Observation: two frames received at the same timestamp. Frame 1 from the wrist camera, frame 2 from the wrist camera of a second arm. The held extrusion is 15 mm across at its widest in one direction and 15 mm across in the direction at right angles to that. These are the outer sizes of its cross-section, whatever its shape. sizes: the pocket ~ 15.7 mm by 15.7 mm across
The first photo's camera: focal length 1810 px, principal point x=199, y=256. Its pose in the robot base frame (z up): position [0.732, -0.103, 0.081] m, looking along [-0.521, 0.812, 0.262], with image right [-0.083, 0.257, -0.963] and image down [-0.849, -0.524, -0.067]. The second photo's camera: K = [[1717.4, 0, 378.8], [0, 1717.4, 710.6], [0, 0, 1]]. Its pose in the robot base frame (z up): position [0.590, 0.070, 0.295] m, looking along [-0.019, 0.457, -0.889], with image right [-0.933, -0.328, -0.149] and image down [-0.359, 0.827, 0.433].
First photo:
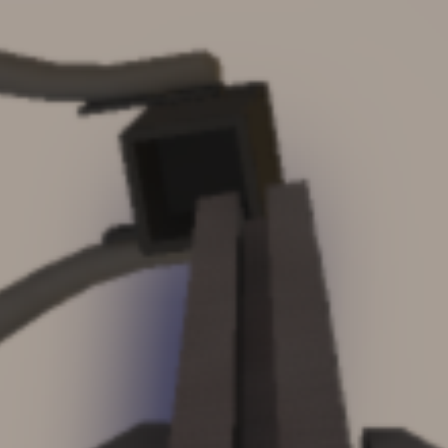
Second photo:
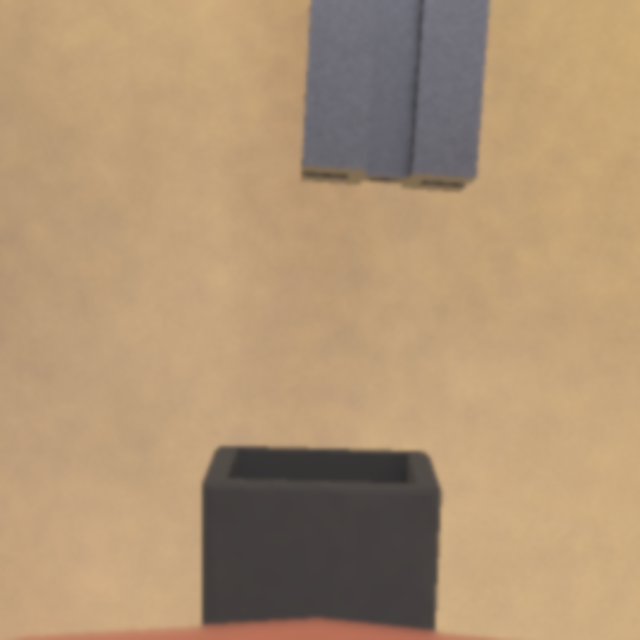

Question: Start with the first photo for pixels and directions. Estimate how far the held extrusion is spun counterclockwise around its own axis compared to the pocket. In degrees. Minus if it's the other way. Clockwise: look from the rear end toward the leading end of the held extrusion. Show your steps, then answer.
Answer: Across its leading end, its midline runs from x=208, y=251 to x=316, y=232
Matched to the pocket, that would run from x=208, y=250 to x=316, y=233
So it's rolled about 1° counterclockwise
Answer: 1

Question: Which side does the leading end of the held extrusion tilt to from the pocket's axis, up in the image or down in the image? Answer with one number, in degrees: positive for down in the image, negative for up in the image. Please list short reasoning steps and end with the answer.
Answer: Leading end at x=262, y=241
50 mm back along its center line: x=266, y=352
If it were straight, that would be at x=219, y=343
The difference has a component of 8.1 px down in the image
At about 8.74 px/mm, that's 8.1 / 8.74 = 0.9 mm
Its rear end leans asin(0.9 / 50) = 1° that way, so its leading end points up in the image
Answer: -1

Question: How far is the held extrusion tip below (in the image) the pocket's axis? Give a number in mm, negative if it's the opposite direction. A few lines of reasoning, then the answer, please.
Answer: Leading end at x=262, y=241, pocket at x=192, y=185
Gap along the axis ≈ 23.8 mm
Pushed straight in, it lands at x=277, y=206
Its miss has a component of 18.7 px down in the image
Scale that way ≈ 6.56 px/mm
Offset = 18.7 / 6.56 = 2.9 mm
Answer: 2.9

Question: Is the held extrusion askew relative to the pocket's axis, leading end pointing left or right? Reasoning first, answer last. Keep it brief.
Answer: Leading end at x=262, y=241
50 mm back along its center line: x=266, y=352
If it were straight, that would be at x=219, y=343
The difference has a component of 46.5 px right
At about 9.06 px/mm, that's 46.5 / 9.06 = 5.1 mm
Its rear end leans asin(5.1 / 50) = 6° that way, so its leading end points left
Answer: left
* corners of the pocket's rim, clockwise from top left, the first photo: x=132, y=141, x=235, y=126, x=252, y=228, x=150, y=242
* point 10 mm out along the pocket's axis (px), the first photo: x=183, y=198
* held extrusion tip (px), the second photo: x=384, y=179
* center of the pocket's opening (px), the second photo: x=322, y=465
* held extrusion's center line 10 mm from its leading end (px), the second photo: x=392, y=61
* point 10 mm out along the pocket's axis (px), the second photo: x=325, y=348
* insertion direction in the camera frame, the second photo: [-0.03, 0.95, 0.31]
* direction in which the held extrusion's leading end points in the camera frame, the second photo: [-0.07, 0.98, 0.21]
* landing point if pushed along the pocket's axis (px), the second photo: x=376, y=444

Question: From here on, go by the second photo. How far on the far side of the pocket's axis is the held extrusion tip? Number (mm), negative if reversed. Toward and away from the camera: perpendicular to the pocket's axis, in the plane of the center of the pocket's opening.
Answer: 12.2

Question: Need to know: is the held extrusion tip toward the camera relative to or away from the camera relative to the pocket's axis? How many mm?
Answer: 12.2 mm away
